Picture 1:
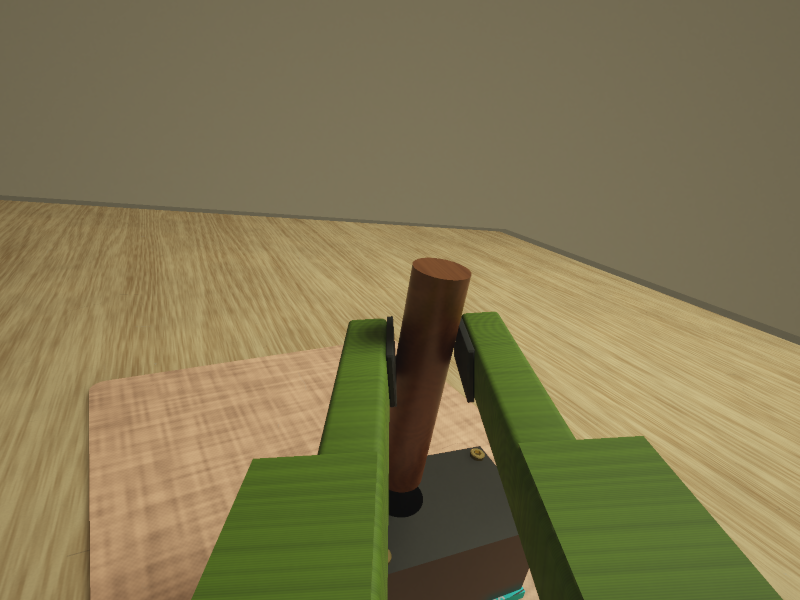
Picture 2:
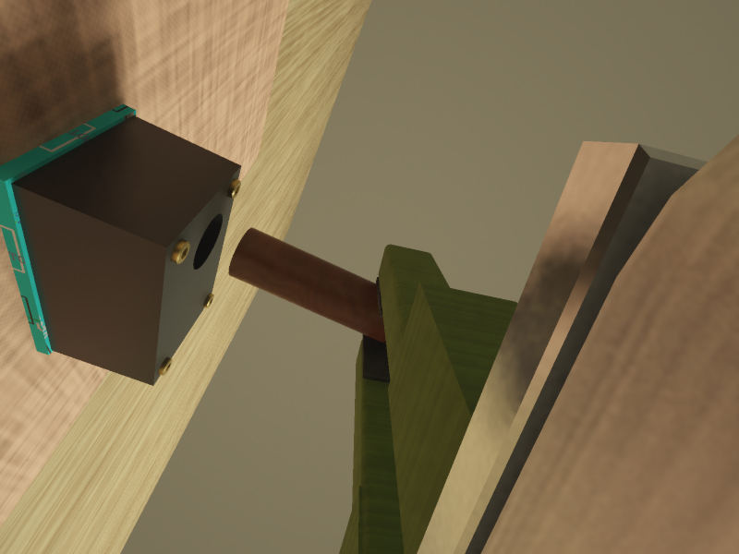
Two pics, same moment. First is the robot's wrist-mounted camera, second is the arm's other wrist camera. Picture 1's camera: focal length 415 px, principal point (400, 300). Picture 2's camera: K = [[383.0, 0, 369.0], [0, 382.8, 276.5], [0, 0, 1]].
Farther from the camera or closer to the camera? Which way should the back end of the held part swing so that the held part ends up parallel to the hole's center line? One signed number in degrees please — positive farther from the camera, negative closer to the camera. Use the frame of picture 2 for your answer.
4
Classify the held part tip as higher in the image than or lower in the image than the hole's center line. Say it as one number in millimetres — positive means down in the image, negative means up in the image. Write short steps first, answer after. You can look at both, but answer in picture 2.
Leading end at (241, 251), hole at (208, 241)
Gap along the axis ≈ 10.6 mm
Pushed straight in, it lands at (210, 238)
Its miss has a component of 3.8 px up in the image
Scale that way ≈ 3.11 px/mm
Offset = 3.8 / 3.11 = 1.2 mm
Answer: -1.2
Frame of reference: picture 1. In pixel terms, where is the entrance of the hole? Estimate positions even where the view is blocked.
(397, 495)
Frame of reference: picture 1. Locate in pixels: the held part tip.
(398, 472)
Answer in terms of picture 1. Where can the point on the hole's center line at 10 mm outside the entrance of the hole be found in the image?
(401, 474)
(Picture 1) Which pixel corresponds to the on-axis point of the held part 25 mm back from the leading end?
(409, 420)
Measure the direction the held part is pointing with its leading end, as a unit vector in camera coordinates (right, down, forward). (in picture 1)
[-0.15, 0.90, 0.41]
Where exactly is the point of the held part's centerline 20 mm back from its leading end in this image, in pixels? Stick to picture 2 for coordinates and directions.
(298, 276)
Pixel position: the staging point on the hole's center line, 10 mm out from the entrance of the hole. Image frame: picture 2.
(238, 254)
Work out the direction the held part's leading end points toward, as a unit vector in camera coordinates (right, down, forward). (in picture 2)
[-0.90, -0.41, -0.10]
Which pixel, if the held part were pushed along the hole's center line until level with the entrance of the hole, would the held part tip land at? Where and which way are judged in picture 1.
(394, 494)
